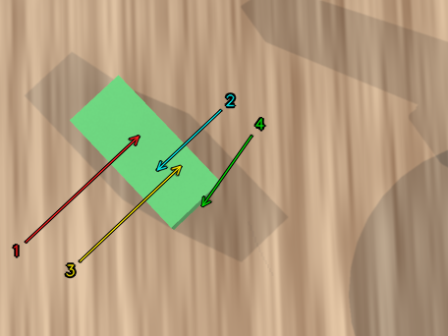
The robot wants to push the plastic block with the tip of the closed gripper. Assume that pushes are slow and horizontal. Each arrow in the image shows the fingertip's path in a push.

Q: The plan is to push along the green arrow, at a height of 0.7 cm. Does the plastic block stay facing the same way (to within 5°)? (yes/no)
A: no

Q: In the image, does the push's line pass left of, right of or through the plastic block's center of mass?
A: Right of it

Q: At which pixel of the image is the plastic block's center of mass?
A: [146, 154]

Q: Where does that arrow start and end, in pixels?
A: From [251, 135] to [202, 205]
